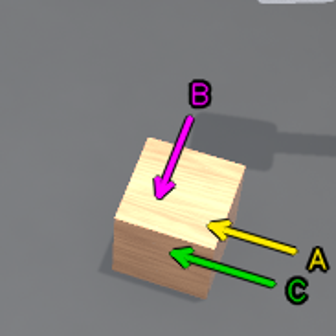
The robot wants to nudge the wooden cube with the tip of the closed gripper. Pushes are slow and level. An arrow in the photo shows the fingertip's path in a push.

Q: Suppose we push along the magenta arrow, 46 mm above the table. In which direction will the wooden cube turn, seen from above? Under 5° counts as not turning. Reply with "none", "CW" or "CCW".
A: CCW
